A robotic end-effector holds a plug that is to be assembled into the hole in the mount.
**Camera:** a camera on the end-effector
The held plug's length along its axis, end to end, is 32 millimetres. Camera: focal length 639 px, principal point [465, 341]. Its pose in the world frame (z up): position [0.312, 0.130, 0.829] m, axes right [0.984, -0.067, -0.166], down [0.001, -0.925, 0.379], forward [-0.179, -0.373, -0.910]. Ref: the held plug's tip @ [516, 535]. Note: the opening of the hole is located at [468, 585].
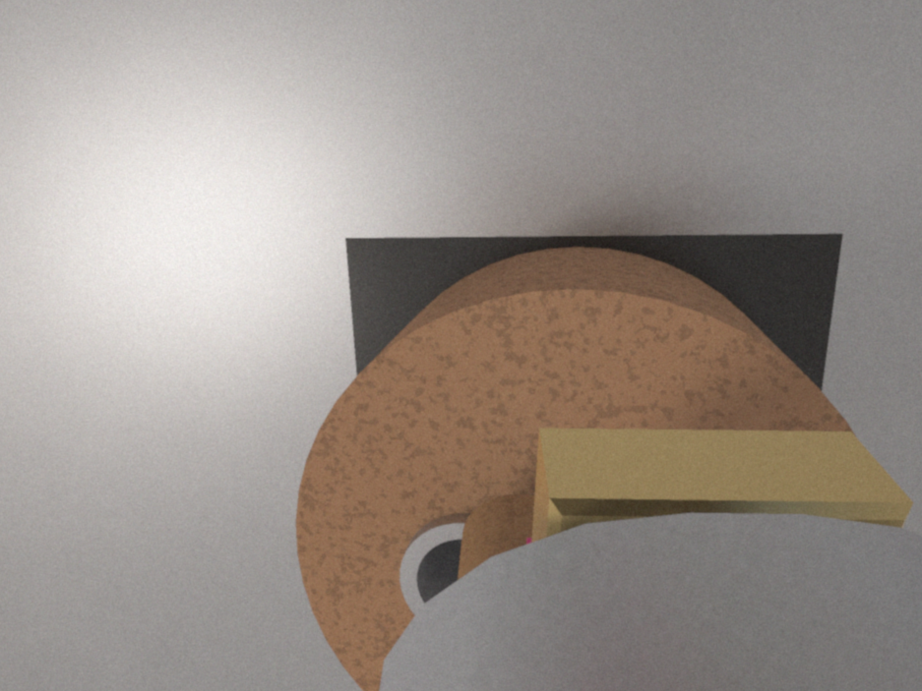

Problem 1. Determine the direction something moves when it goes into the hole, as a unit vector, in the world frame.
[0.00, -0.10, -0.99]

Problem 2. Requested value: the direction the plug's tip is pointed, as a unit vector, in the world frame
[-0.14, 0.10, -0.99]

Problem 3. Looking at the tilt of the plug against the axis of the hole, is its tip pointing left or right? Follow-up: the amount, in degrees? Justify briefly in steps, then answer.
Tip at [516, 535]
10 mm back along its center line: [519, 579]
If it were straight, that would be at [510, 569]
The difference has a component of 11.0 px right
At about 6.09 px/mm, that's 11.0 / 6.09 = 1.8 mm
Its tail end leans asin(1.8 / 10) = 10° that way, so its tip points left
Answer: Left, 10 degrees

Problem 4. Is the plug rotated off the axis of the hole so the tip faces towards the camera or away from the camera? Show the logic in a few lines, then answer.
Tip at [516, 535]
10 mm back along its center line: [519, 579]
If it were straight, that would be at [510, 569]
The difference has a component of 8.3 px away from the camera
At about 5.09 px/mm, that's 8.3 / 5.09 = 1.6 mm
Its tail end leans asin(1.6 / 10) = 9° that way, so its tip points towards the camera
Answer: Towards

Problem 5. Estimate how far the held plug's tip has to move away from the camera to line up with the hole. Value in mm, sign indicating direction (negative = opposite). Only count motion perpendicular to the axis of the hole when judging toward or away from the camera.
18.4

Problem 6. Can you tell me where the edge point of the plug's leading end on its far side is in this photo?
[505, 573]

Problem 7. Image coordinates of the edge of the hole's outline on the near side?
[477, 541]

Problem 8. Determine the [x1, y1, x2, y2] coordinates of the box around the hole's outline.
[416, 539, 521, 630]

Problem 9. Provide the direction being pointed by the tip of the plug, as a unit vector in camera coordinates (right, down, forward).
[0.02, -0.46, 0.89]

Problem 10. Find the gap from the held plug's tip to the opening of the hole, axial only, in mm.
6.7 mm

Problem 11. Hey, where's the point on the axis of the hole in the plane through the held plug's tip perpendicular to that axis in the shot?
[462, 608]

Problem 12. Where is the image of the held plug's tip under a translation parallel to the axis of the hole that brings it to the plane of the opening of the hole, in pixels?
[519, 515]
